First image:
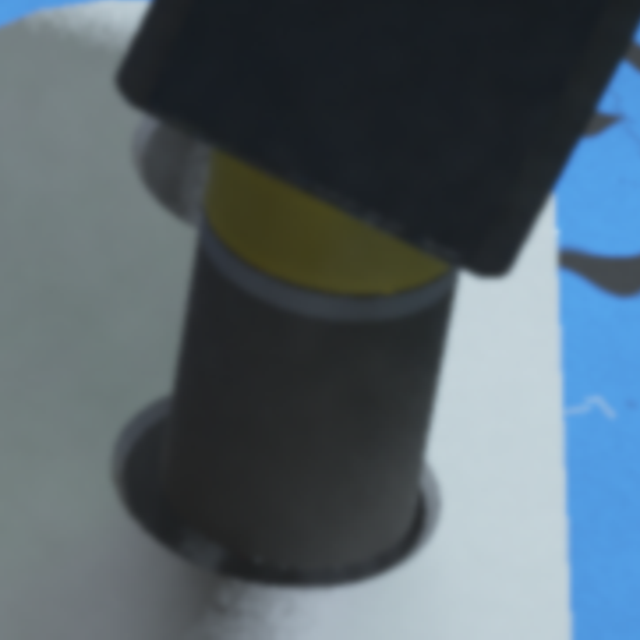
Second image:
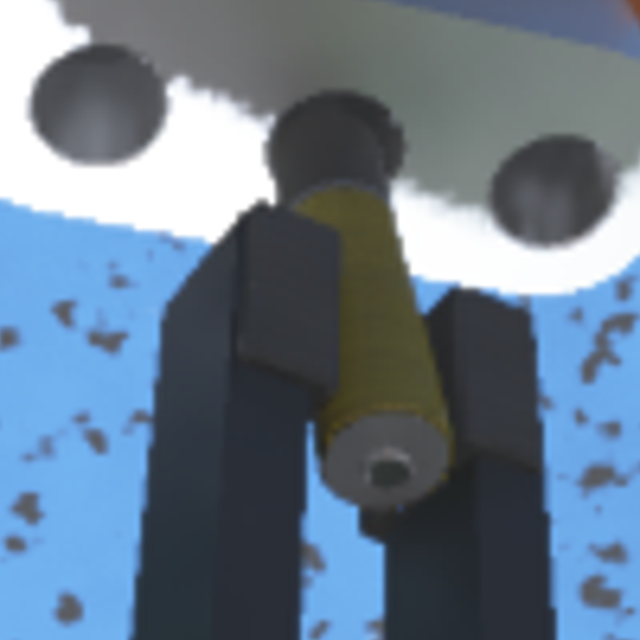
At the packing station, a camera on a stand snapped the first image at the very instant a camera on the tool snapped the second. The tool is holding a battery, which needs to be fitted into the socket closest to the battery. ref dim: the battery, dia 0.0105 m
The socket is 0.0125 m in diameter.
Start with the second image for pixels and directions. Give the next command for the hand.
Shift the battery 1.0 mm right. Then push it straight in.
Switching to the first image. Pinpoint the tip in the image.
(286, 493)
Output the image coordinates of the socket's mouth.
(276, 482)
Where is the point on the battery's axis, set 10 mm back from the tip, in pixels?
(321, 295)
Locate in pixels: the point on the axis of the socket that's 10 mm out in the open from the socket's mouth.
(308, 285)
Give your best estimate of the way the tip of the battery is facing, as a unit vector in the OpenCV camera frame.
[-0.09, 0.86, 0.51]
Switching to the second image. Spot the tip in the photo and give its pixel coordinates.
(323, 155)
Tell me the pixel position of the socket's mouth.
(333, 152)
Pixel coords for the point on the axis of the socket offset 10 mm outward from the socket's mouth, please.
(346, 209)
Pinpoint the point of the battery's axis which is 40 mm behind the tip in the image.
(379, 427)
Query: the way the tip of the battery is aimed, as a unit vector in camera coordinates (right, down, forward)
[-0.08, -0.54, 0.84]
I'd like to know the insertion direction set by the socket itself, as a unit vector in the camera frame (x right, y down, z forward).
[-0.08, -0.53, 0.84]
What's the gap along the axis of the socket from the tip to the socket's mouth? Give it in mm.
0.2 mm
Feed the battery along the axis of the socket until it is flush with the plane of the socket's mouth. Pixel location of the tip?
(323, 154)
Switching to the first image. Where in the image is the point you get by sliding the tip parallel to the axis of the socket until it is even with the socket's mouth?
(285, 497)
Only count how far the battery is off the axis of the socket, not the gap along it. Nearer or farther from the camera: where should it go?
farther
